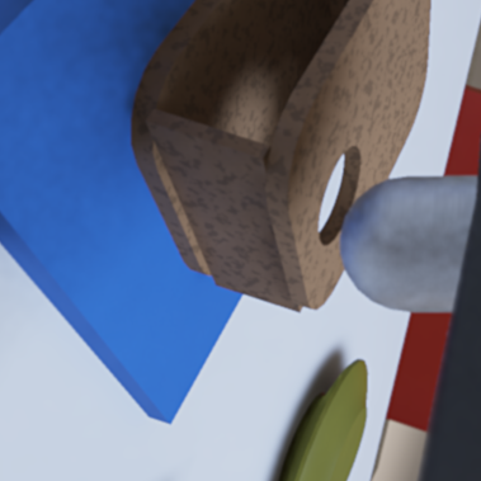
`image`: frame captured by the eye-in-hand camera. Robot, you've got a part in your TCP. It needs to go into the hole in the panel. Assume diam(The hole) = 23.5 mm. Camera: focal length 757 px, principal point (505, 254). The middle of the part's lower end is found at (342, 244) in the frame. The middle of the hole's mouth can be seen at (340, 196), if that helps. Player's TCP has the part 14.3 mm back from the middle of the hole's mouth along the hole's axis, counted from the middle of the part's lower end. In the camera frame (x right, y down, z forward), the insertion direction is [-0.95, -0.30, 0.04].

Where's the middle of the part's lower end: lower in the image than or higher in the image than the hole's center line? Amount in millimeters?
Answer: Lower, 9 mm

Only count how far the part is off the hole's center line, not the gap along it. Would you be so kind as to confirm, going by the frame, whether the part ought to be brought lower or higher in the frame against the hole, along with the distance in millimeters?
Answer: Higher, 9 mm

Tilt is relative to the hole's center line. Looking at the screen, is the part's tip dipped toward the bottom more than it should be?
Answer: Yes

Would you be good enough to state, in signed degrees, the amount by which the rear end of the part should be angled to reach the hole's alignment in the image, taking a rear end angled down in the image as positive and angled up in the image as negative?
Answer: +17.8°

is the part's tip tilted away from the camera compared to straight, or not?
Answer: no

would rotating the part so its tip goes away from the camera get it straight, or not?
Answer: yes

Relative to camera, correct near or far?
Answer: Far

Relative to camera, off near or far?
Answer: Near

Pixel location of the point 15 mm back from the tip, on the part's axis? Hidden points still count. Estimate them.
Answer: (431, 244)

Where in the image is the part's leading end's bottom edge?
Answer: (342, 257)

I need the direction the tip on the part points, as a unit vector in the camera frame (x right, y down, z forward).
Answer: [-1.00, 0.00, 0.00]

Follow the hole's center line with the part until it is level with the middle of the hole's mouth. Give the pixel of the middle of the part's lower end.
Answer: (262, 218)

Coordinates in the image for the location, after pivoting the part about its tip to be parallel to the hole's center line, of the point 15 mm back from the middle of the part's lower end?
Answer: (426, 271)
